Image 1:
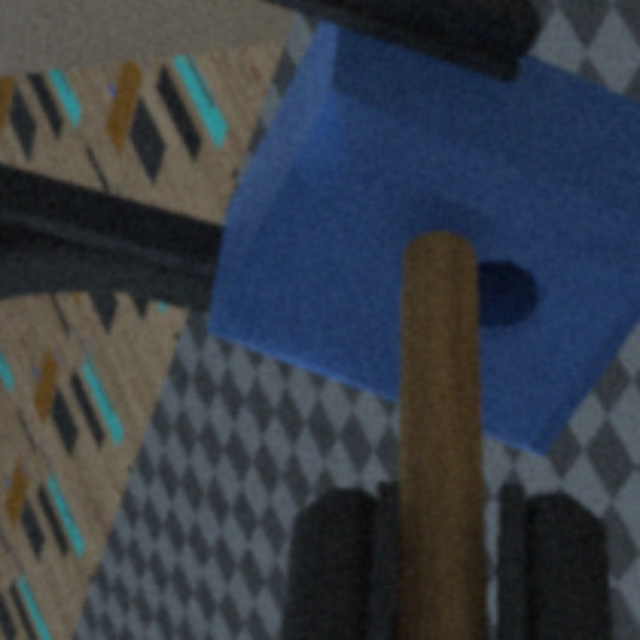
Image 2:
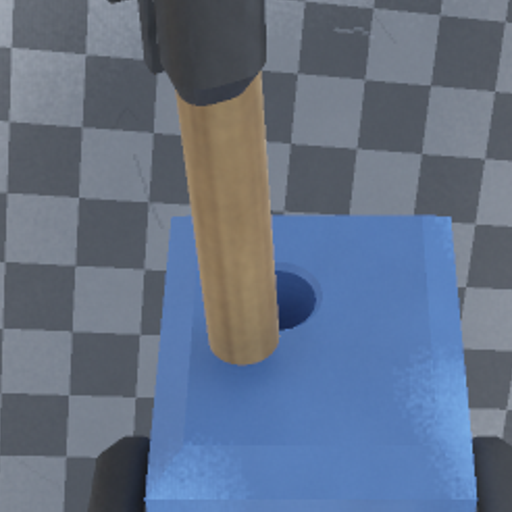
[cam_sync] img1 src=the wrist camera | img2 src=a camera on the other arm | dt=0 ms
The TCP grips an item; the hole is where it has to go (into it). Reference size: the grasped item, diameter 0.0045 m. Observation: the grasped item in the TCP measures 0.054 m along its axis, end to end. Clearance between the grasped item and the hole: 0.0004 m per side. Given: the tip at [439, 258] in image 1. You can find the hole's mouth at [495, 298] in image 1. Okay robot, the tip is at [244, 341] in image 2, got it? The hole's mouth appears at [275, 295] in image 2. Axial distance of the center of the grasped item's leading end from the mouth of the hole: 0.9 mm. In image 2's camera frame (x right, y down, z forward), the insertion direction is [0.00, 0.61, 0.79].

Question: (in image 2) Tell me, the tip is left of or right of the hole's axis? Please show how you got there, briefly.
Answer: Tip at [244, 341], hole at [275, 295]
Gap along the axis ≈ 0.9 mm
Pushed straight in, it lands at [245, 350]
Its miss has a component of 33.4 px left
Scale that way ≈ 15.17 px/mm
Offset = 33.4 / 15.17 = 2.2 mm
Answer: left
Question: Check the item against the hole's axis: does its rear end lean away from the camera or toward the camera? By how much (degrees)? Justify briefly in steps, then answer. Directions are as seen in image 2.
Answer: Tip at [244, 341]
10 mm back along its center line: [232, 228]
If it were straight, that would be at [237, 230]
The difference has a component of 2.1 px away from the camera
At about 12.17 px/mm, that's 2.1 / 12.17 = 0.2 mm
Its rear end leans asin(0.2 / 10) = 1° that way, so its tip points toward the camera
Answer: away, 1°
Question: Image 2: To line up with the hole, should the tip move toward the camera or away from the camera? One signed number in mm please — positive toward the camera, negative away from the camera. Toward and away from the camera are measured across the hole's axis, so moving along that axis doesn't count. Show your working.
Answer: Image 2: tip at [244, 341], hole at [275, 295]
Image 1: tip at [439, 258], hole at [495, 298]
Let g be the gap along the axis, d the offset away from image 2's camera, and s the offset to the right in image 2
s ≈ -2.2 mm
In image 2 it looks -2.9 mm out along the axis: 0.67 g + 0.74 d + 0.01 s = -2.9
In image 1 it looks -3.4 mm across the axis (right is positive): 0.92 d - 0.4 s = -3.4
Solving: g = 0.8 mm, d = -4.7 mm
Answer: -4.7
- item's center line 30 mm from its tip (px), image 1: [442, 619]
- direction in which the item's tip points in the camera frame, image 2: [0.03, 0.63, 0.78]
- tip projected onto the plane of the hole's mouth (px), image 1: [439, 249]
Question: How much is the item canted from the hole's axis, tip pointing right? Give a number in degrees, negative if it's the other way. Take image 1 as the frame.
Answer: -1
